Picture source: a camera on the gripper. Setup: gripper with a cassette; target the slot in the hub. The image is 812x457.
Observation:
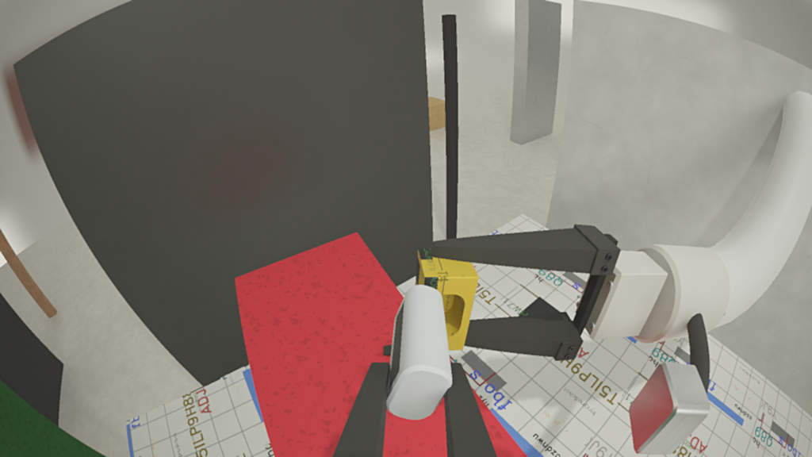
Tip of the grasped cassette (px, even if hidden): x=418, y=309
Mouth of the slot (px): x=445, y=317
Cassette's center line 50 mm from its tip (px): x=417, y=379
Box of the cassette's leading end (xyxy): [397, 286, 439, 331]
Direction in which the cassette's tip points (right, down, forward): [0.03, -0.34, 0.94]
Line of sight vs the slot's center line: 42°
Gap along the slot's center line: 3.9 mm
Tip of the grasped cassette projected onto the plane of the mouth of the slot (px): x=417, y=305
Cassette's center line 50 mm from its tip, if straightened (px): x=431, y=386

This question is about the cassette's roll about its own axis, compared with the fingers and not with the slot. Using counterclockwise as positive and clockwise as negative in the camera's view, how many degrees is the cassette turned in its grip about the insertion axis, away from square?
-21°

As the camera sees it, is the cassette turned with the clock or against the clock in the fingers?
with

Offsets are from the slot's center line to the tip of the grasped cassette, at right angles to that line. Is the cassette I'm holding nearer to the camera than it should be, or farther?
It's nearer than it should be.

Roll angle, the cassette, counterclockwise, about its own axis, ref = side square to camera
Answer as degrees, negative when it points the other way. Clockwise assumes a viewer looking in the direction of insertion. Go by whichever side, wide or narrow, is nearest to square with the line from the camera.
-22

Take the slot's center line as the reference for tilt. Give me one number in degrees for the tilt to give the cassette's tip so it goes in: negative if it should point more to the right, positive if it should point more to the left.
+5°

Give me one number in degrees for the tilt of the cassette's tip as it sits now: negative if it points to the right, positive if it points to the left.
-5°

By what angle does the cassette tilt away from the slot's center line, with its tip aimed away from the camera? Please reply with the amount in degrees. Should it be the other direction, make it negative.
+7

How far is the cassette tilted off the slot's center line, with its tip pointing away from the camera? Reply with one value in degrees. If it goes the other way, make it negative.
+7

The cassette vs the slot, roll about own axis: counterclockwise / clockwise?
Clockwise

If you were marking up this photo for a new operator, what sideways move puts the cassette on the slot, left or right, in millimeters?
Right, 13.0 mm
